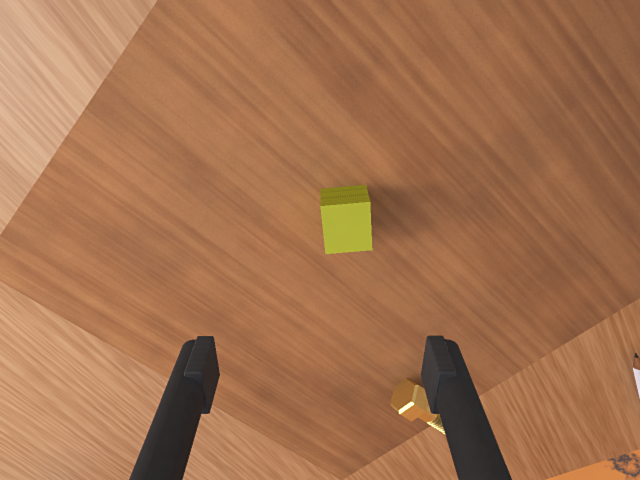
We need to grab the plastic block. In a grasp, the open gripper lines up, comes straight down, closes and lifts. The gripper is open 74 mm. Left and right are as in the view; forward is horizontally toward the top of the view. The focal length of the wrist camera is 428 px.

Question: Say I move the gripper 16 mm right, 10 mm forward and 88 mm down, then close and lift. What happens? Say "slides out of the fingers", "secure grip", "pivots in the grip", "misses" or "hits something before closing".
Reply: misses

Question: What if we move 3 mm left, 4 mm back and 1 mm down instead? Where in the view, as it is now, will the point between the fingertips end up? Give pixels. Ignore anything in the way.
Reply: [313, 360]

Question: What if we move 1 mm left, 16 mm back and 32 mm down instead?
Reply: [318, 331]

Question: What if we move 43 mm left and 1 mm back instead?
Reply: [200, 356]

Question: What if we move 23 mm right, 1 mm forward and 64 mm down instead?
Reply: [368, 259]

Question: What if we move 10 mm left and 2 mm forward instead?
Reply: [292, 350]

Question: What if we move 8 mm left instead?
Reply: [297, 355]

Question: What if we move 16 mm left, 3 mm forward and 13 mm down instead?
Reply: [279, 326]
